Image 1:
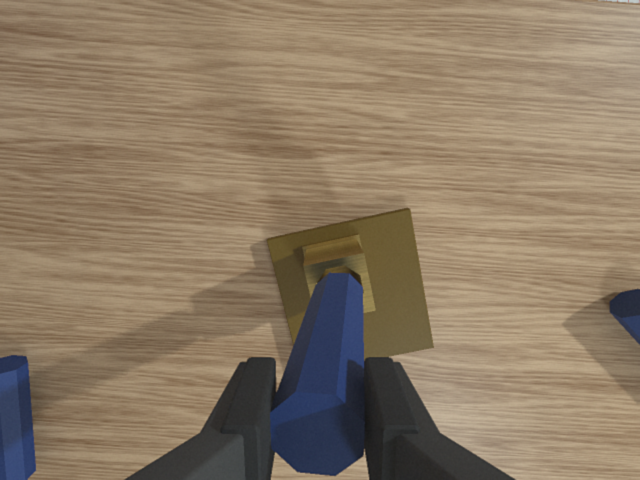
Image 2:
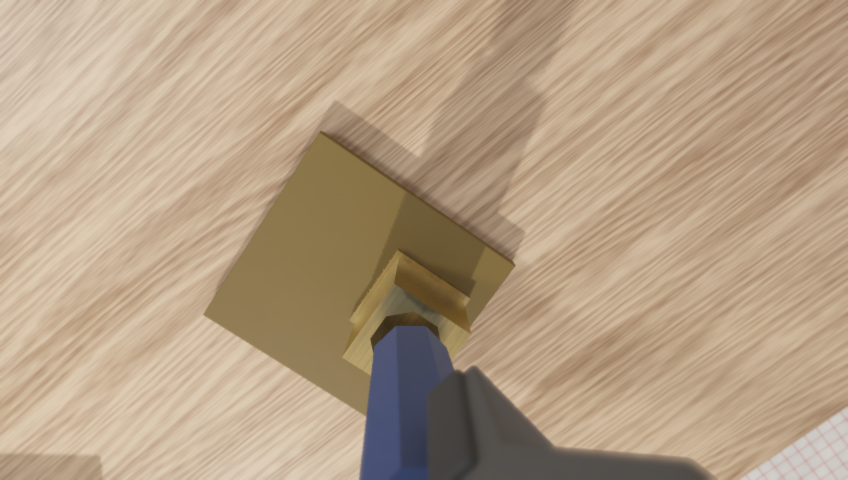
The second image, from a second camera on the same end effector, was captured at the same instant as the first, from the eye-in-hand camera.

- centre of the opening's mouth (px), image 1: (339, 288)
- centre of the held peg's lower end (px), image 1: (338, 295)
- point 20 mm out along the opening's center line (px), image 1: (342, 303)
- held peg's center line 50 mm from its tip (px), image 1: (328, 357)
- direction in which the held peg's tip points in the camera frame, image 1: [0.12, -0.23, 0.97]
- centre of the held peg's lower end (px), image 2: (410, 361)
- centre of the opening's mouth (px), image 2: (406, 346)
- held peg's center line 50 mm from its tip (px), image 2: (418, 438)
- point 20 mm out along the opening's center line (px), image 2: (404, 373)
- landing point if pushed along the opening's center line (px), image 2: (411, 345)
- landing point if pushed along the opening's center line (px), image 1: (337, 286)

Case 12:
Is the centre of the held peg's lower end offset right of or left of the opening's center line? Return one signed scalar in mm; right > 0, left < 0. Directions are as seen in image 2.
1.4

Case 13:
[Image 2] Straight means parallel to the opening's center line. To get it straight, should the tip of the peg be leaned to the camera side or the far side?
Lean it 6° to the camera side.

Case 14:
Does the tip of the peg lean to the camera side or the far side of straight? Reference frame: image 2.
It leans to the far side, by 6°.

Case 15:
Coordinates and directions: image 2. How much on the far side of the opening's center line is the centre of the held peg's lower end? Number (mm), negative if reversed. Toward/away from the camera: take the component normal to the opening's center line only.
-0.3

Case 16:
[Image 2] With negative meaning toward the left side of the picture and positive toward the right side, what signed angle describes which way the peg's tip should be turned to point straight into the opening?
+3°

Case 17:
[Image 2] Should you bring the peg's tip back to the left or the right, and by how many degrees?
The right, 3°
